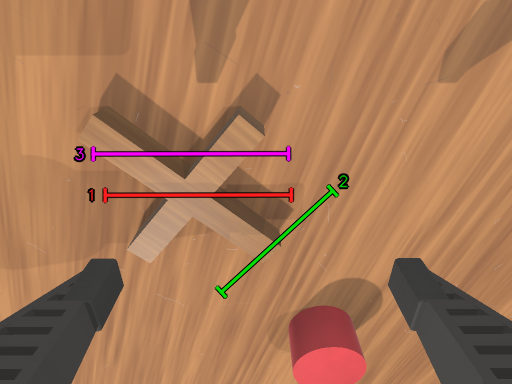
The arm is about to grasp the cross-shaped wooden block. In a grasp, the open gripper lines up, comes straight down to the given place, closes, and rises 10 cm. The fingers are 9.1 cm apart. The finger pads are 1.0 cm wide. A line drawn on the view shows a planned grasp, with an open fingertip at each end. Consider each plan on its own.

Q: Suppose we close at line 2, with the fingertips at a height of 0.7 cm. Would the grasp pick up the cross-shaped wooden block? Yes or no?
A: Yes

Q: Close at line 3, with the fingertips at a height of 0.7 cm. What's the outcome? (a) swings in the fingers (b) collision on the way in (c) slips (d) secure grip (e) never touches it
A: d

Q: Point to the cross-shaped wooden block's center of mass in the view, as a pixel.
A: (191, 190)
